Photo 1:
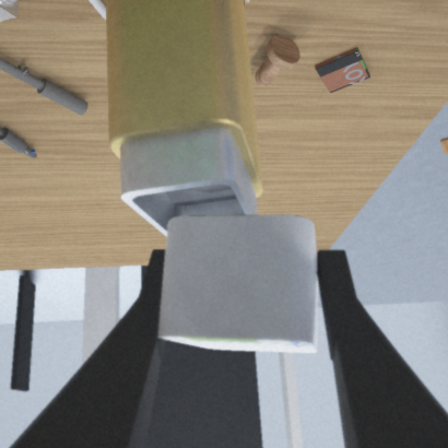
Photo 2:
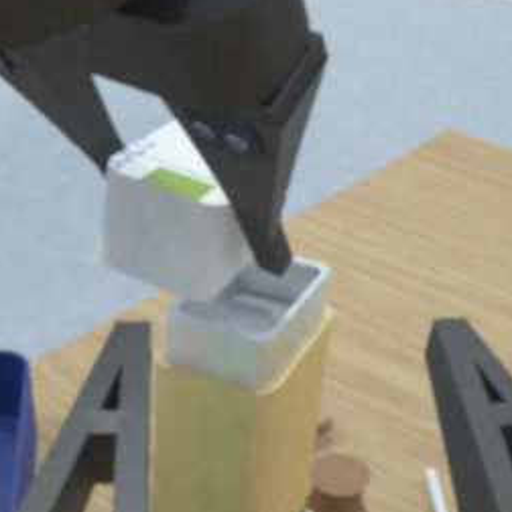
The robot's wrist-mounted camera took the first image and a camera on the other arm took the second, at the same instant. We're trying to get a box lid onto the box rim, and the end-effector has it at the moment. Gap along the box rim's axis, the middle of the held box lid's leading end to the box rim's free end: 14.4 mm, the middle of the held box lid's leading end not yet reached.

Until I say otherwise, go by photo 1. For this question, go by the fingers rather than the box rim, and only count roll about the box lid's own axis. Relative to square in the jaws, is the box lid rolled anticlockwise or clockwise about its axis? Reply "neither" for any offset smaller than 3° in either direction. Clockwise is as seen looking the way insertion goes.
Anticlockwise
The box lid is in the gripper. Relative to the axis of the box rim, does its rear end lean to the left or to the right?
Left
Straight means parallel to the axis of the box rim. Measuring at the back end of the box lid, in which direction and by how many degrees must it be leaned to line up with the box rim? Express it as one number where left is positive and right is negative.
-8°
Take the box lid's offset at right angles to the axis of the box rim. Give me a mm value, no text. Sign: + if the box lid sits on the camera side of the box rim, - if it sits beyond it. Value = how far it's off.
10.2
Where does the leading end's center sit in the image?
[254, 247]
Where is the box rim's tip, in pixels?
[200, 217]
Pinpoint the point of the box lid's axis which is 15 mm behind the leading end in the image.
[251, 296]
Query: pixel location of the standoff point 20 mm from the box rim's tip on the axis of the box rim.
[204, 276]
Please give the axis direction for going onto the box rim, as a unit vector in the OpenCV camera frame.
[-0.09, -0.97, 0.23]
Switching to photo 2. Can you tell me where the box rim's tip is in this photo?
[253, 288]
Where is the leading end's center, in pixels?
[193, 241]
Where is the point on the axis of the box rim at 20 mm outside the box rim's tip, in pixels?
[258, 229]
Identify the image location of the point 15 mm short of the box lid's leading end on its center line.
[201, 197]
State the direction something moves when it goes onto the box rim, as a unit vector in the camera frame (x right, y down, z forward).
[-0.04, 0.92, 0.40]
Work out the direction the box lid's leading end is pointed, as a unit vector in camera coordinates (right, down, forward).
[-0.16, 0.88, 0.46]
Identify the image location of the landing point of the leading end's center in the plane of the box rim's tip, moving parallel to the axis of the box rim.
[191, 283]
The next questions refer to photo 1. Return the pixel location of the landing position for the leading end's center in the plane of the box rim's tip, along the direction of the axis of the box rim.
[249, 202]
